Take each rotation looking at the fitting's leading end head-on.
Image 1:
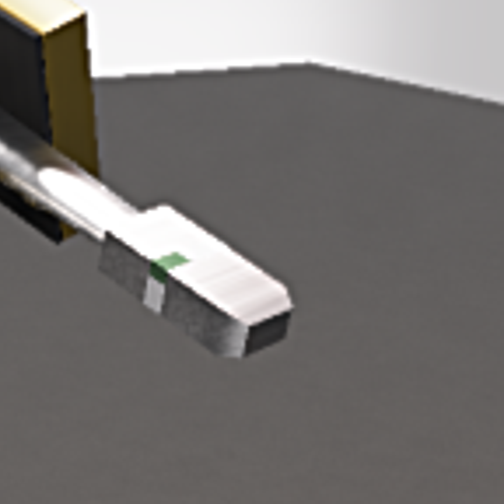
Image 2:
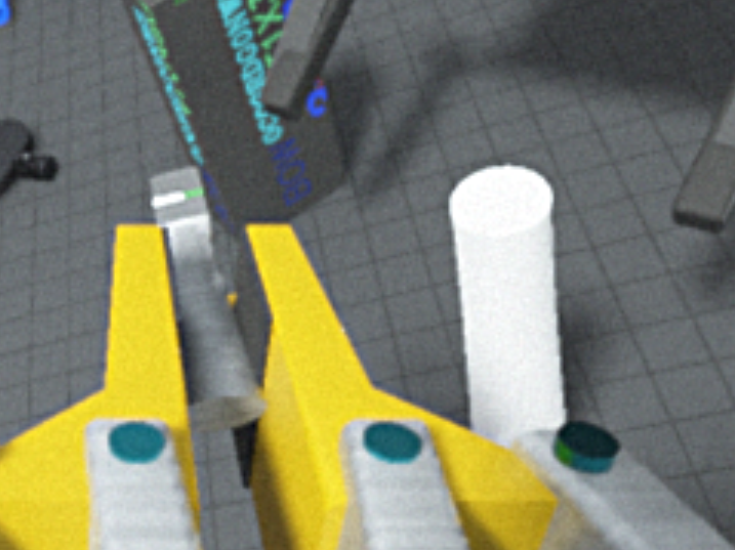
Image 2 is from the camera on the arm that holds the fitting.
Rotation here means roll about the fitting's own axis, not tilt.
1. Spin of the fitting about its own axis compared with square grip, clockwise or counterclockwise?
Clockwise

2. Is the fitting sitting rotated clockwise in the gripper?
Yes
